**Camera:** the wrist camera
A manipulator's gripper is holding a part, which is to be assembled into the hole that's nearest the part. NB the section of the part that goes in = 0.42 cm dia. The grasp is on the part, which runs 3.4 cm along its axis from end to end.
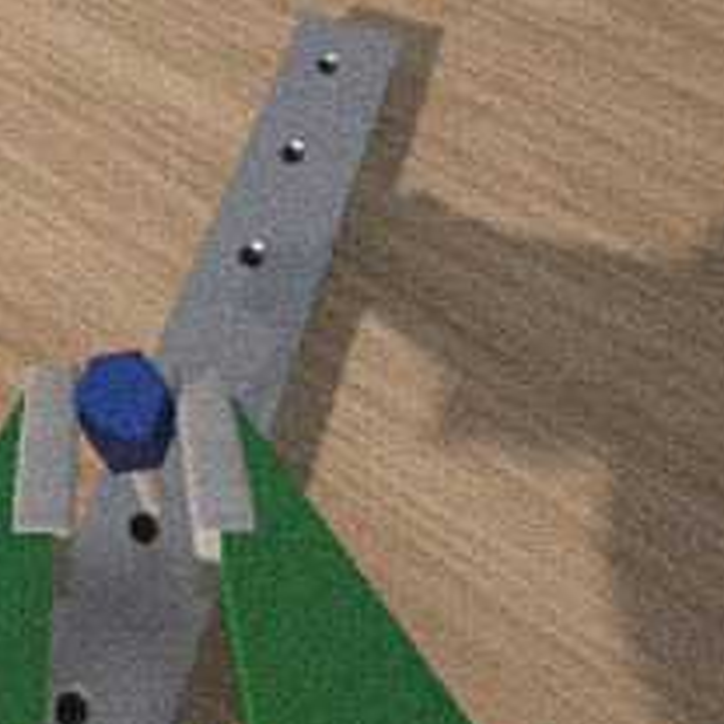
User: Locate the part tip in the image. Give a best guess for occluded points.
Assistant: (155, 496)

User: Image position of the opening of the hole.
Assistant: (144, 526)

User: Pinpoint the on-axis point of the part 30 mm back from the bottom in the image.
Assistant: (124, 406)

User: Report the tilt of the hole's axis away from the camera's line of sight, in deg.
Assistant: 18°

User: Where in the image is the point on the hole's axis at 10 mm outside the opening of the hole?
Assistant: (145, 502)

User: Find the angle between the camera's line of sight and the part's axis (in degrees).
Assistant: 20°

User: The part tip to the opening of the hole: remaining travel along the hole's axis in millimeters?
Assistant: 12.1 mm

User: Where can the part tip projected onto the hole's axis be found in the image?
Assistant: (146, 497)

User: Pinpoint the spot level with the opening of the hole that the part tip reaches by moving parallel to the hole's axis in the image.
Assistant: (152, 525)
